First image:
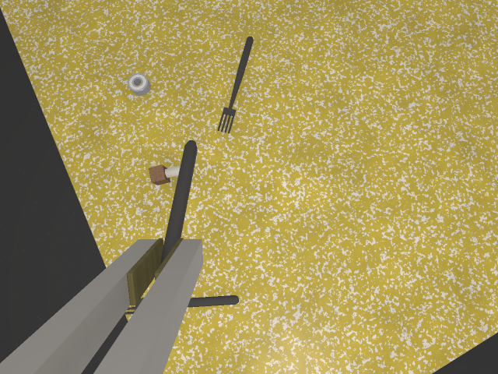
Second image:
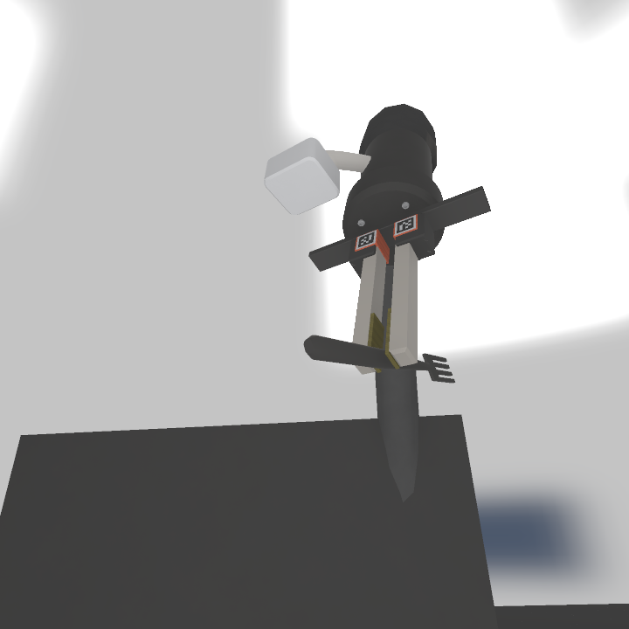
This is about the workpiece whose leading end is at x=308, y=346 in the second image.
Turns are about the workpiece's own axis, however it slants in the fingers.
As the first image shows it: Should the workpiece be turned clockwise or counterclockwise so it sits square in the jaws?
Counterclockwise
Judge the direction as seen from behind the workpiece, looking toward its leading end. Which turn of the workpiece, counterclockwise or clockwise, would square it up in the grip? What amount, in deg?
10° counterclockwise
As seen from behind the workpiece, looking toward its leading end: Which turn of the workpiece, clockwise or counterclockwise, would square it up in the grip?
Counterclockwise
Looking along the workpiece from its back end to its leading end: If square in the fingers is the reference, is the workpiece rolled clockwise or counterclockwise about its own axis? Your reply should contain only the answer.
Clockwise
